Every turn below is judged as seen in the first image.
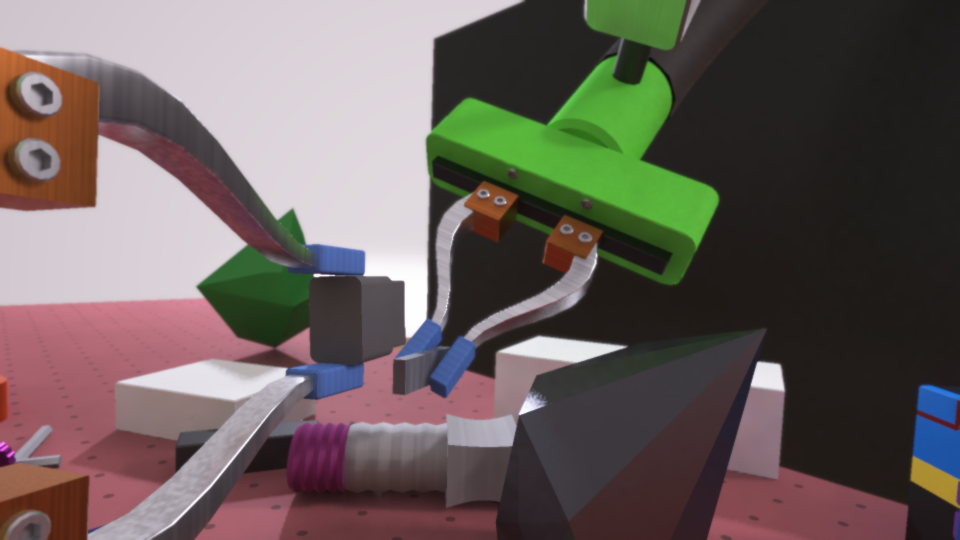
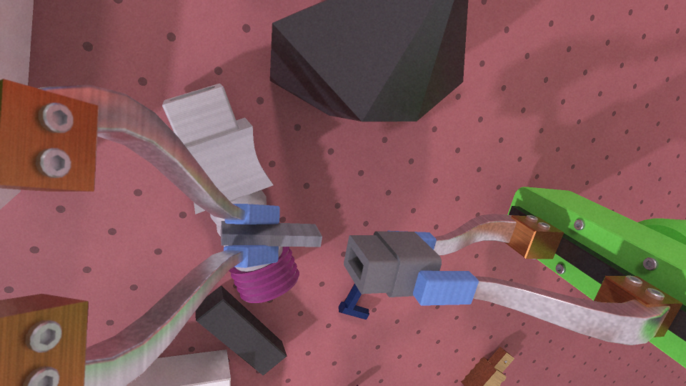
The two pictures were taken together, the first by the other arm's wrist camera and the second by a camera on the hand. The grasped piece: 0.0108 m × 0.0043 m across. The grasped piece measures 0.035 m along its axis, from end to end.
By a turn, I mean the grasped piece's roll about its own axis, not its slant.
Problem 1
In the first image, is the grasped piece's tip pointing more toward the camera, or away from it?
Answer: Toward

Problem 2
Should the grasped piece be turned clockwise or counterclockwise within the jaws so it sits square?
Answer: Clockwise

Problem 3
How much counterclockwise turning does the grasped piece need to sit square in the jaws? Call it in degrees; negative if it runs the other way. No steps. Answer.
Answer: -23
